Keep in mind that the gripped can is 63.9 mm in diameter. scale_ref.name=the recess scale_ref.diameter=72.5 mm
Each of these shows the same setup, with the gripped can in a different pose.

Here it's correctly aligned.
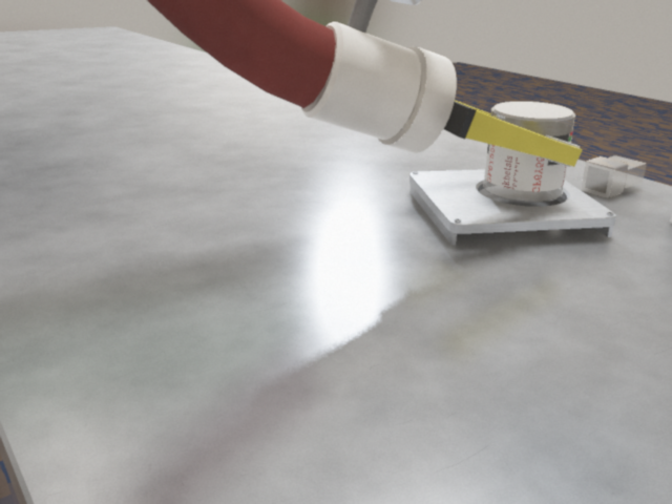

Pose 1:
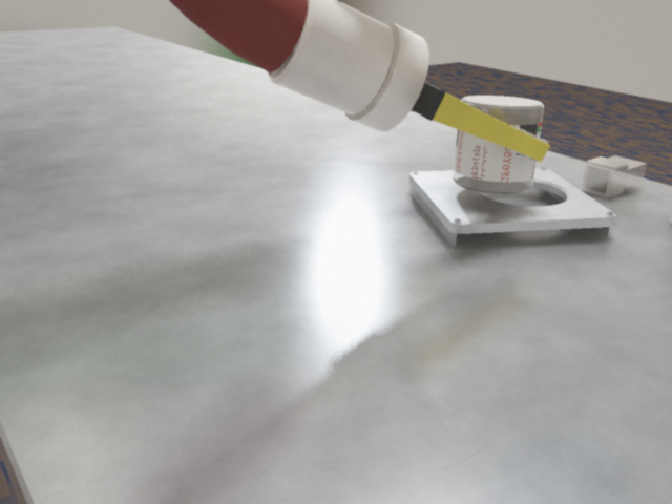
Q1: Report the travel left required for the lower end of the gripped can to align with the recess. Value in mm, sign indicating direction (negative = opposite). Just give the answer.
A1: -24.5

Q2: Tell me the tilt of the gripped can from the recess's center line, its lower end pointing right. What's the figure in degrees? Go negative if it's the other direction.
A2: 0.0

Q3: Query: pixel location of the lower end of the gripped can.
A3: [492, 184]

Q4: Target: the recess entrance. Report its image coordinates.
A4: [522, 190]

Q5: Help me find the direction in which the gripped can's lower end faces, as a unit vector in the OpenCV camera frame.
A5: [-0.04, 0.94, 0.34]

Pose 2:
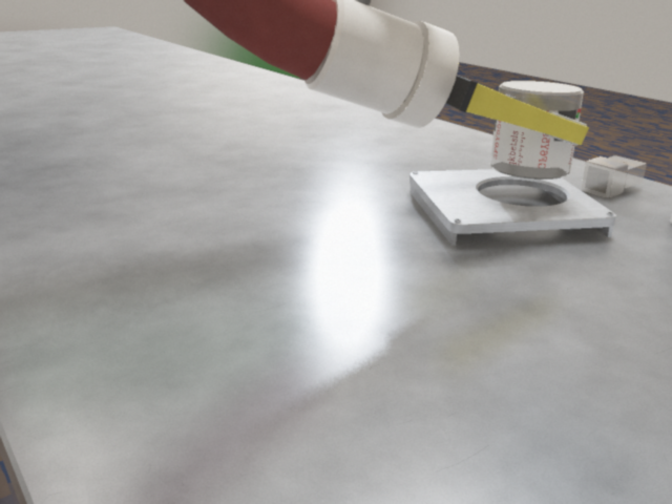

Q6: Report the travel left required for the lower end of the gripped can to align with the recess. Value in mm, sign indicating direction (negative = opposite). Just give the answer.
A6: 3.3

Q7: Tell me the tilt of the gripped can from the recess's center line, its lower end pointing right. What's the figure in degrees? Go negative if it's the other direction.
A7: -0.3

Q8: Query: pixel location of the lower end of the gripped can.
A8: [529, 169]

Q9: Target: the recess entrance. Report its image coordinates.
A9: [522, 190]

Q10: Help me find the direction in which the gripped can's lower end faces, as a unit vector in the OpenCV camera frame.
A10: [-0.04, 0.93, 0.37]
